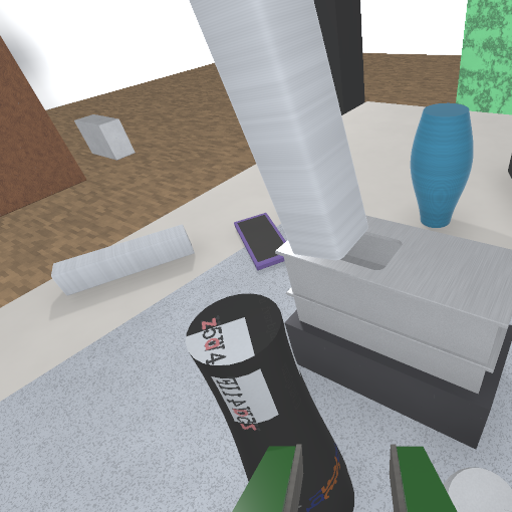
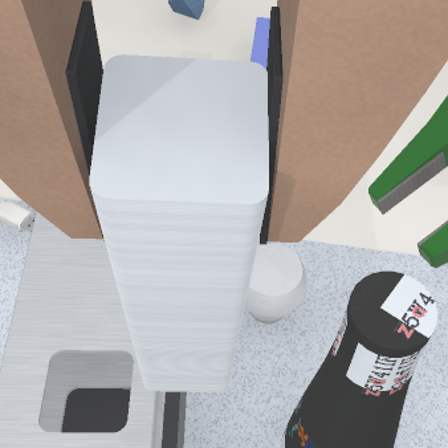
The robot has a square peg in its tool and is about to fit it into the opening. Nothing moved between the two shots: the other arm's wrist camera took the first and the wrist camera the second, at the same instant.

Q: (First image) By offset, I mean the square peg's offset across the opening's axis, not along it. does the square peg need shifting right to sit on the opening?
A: yes
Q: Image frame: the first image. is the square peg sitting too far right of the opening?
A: no
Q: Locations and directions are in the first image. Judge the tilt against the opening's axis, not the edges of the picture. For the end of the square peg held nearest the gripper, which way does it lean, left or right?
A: left
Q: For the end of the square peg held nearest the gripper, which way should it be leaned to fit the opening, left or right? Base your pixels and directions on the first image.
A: right
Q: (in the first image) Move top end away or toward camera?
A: toward
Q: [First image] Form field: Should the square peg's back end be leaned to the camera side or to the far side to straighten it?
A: The back end should be leaned 3.4° to the camera side.
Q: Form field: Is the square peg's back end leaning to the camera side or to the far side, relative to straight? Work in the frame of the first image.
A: The back end leans 3.4° to the far side.
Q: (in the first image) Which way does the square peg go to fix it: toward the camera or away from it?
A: Away from the camera, 29.7 mm.
